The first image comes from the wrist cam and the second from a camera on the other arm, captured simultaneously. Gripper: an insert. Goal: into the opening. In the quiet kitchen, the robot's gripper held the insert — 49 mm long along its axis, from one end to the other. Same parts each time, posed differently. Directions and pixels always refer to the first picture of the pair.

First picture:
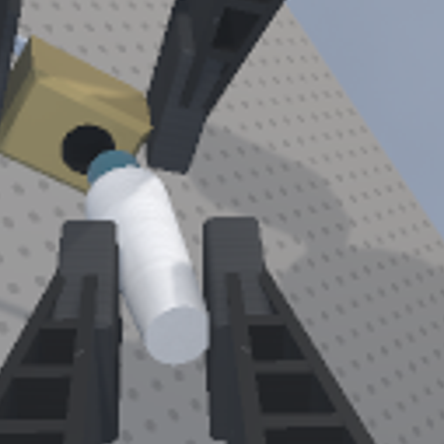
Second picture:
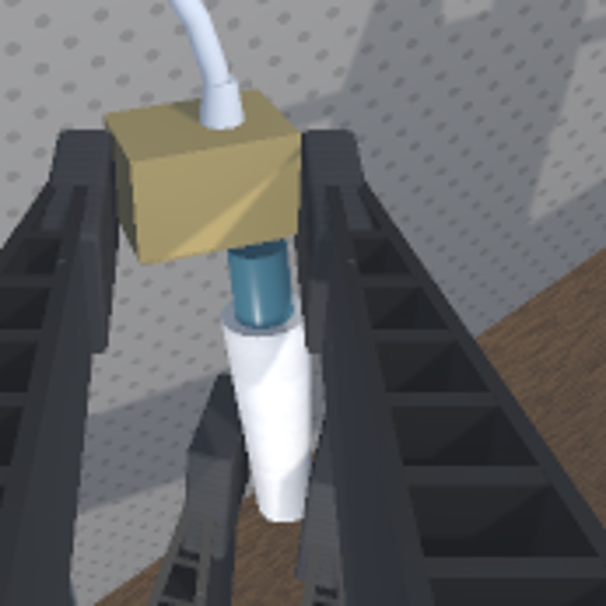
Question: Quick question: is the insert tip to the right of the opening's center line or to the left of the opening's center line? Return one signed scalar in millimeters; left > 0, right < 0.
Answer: -4
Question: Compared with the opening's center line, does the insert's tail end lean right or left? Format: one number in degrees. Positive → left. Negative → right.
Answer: -5.1
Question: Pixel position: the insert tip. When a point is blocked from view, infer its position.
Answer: (113, 173)
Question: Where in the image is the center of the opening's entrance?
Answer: (88, 150)
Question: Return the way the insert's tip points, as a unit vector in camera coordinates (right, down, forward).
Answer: [-0.22, -0.49, 0.85]
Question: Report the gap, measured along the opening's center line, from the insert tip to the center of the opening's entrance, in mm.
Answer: 4

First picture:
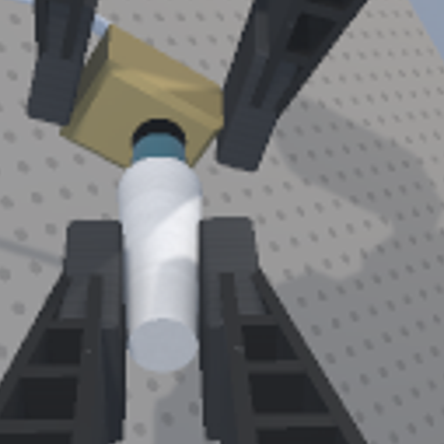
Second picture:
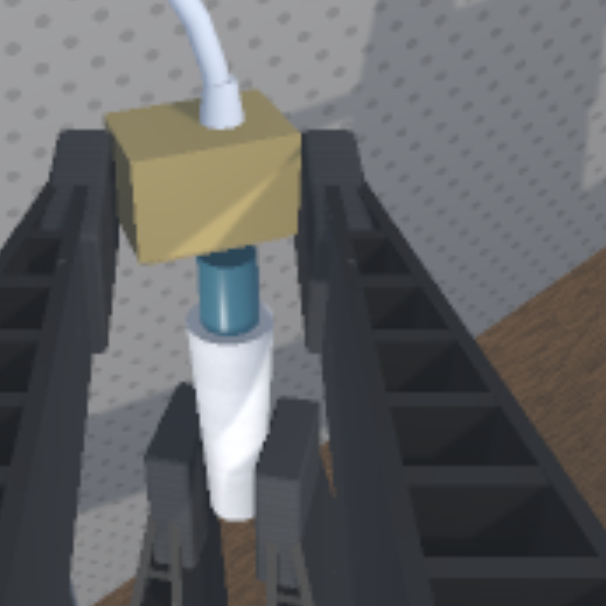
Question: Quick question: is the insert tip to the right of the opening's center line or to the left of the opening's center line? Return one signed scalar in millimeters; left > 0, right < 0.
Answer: 0
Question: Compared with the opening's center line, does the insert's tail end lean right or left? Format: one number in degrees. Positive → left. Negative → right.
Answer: 0.0
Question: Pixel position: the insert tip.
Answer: (159, 156)
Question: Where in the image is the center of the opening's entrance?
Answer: (158, 142)
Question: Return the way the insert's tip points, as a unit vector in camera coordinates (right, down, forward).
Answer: [-0.02, -0.57, 0.82]
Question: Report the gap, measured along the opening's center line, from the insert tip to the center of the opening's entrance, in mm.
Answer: 5
